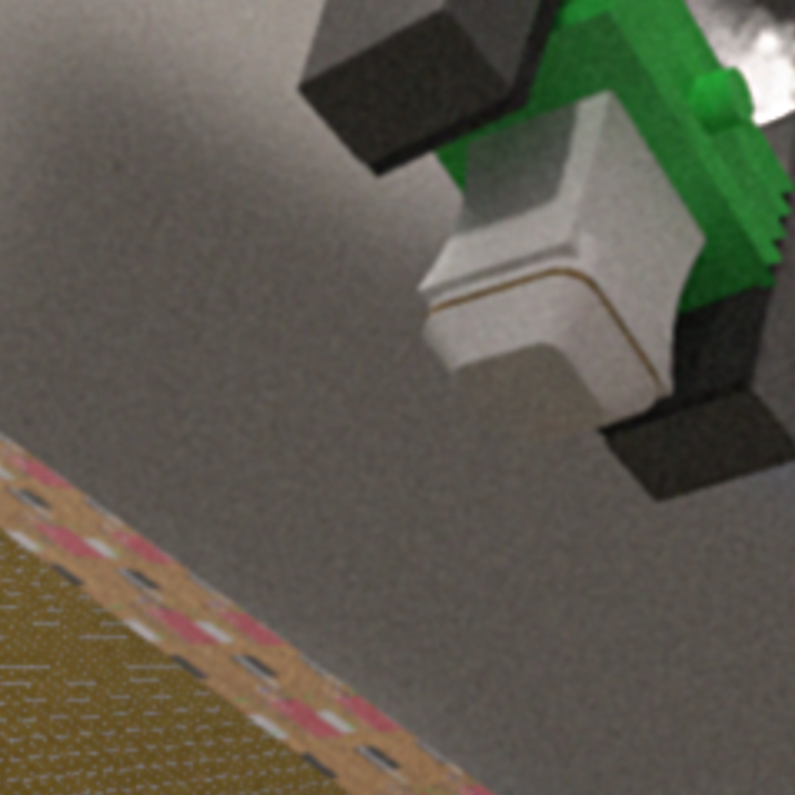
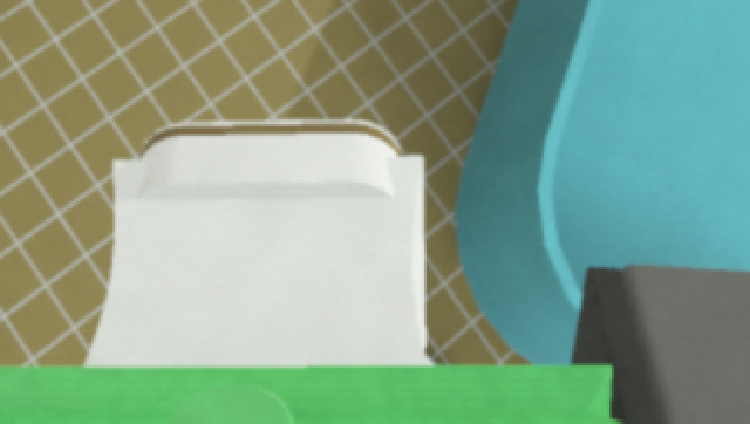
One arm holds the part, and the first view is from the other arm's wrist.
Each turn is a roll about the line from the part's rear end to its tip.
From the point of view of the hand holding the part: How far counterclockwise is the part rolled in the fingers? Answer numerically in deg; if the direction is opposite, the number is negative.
5
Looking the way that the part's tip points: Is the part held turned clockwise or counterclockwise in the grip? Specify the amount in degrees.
5 deg counterclockwise
